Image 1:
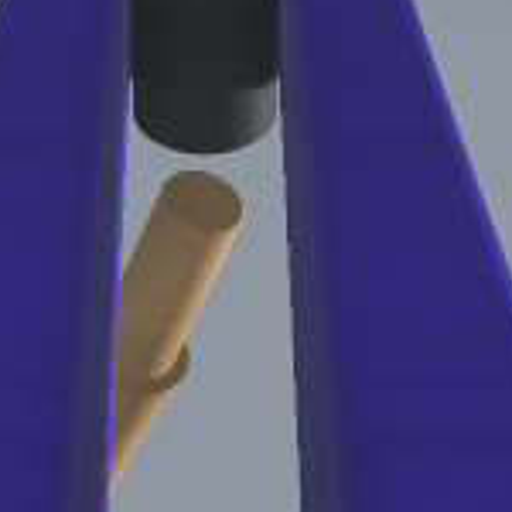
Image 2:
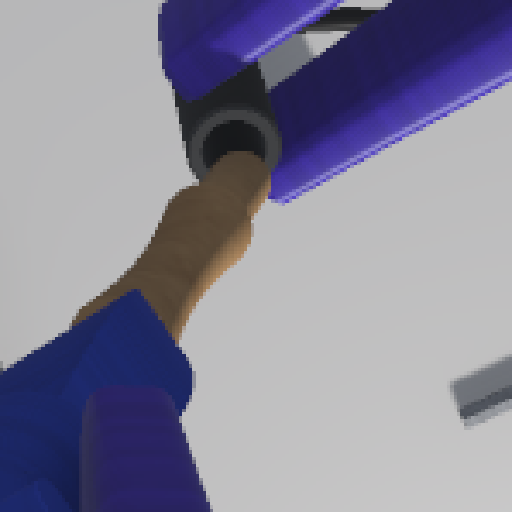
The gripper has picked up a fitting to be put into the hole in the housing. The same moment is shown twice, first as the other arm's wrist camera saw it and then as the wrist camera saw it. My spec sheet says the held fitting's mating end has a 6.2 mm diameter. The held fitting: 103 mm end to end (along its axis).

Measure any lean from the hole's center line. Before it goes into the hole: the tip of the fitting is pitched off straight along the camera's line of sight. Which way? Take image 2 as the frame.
Away from the lens

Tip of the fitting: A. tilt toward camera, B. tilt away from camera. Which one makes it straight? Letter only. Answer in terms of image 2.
A

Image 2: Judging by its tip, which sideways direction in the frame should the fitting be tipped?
Left

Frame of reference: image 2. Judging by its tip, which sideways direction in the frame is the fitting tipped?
Right
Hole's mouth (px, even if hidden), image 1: (204, 116)
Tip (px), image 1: (204, 200)
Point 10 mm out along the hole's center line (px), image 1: (204, 232)
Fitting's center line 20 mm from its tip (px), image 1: (121, 376)
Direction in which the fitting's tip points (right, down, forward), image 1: [0.32, -0.76, -0.56]
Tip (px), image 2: (241, 179)
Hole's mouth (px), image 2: (234, 150)
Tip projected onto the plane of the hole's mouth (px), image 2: (234, 149)
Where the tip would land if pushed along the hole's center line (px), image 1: (204, 116)

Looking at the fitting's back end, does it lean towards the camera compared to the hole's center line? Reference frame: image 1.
No
